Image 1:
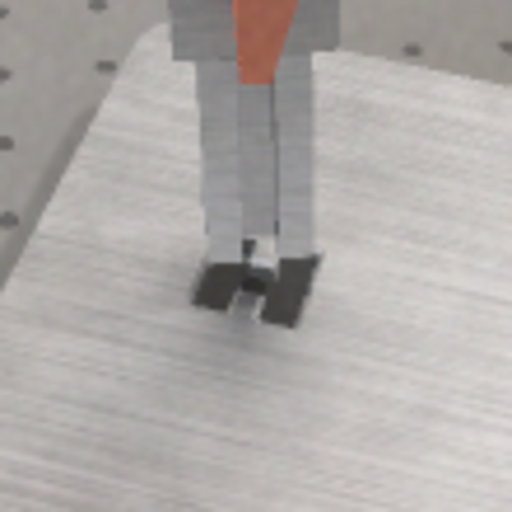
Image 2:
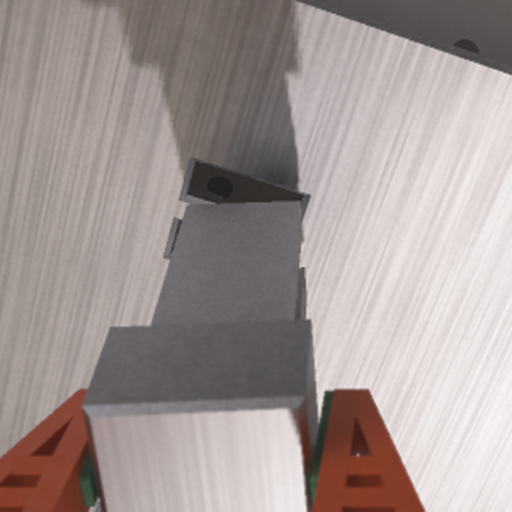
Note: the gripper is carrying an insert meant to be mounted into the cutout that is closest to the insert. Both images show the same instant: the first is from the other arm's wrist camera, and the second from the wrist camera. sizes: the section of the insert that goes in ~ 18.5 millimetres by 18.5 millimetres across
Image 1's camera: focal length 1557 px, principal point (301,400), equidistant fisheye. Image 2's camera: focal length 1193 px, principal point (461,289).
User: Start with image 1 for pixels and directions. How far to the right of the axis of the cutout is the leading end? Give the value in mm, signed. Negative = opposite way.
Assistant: -1

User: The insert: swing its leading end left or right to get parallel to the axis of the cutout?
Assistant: left

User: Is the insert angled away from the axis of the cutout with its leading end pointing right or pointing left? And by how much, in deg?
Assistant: right, 4°

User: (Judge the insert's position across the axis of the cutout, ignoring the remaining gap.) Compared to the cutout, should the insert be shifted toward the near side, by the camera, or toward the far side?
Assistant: Toward the near side, 4 mm.

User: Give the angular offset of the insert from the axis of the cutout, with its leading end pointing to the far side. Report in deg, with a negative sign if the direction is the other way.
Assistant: -4

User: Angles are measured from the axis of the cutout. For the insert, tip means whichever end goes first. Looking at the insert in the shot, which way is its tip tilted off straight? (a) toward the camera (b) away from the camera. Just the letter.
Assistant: a

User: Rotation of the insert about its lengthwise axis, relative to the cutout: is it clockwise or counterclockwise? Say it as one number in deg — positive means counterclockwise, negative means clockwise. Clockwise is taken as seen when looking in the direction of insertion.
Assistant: 20

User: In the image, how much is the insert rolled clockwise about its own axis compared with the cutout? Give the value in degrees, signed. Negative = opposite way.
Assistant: -20
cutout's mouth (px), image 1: (256,275)
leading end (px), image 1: (256,226)
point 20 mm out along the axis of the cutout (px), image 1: (262,194)
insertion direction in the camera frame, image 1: [-0.07, 0.64, 0.77]
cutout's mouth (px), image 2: (235,226)
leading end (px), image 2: (248,252)
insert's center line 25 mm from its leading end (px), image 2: (234,328)
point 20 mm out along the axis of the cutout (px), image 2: (216,288)
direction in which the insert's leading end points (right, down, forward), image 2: [-0.07, -0.48, 0.87]
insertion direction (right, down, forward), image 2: [0.00, -0.54, 0.84]
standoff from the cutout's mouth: 9 mm
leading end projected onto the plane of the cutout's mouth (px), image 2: (256,226)
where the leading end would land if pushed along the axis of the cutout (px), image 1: (254,261)
